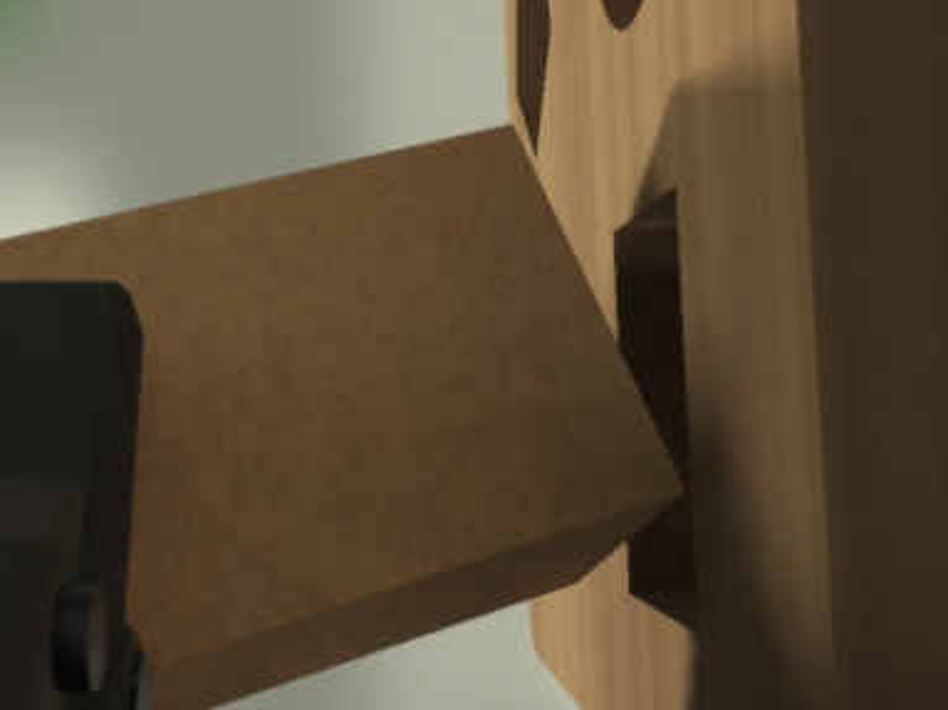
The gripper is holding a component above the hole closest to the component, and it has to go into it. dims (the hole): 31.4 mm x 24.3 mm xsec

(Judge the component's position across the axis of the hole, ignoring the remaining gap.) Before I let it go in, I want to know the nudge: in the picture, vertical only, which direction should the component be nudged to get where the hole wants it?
Down

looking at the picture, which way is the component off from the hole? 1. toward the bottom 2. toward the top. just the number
2

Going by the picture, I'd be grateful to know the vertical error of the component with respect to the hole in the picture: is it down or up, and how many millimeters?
Up, 3.9 mm

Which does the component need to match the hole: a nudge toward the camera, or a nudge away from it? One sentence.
It needs a nudge away from the camera.

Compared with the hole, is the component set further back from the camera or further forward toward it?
Further forward

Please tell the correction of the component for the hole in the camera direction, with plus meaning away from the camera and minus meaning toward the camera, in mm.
+1.4 mm

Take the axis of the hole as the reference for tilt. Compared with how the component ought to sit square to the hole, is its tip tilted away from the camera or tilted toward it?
Away from the camera

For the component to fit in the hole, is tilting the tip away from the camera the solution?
No

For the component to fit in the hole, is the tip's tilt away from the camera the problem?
Yes

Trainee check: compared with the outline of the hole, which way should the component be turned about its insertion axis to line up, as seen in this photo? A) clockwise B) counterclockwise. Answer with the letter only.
A

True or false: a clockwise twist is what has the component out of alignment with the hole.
False

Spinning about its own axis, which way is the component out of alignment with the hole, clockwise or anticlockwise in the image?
It's out anticlockwise.

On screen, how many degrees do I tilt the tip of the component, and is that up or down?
14°, down

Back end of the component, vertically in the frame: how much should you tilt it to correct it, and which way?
14°, up
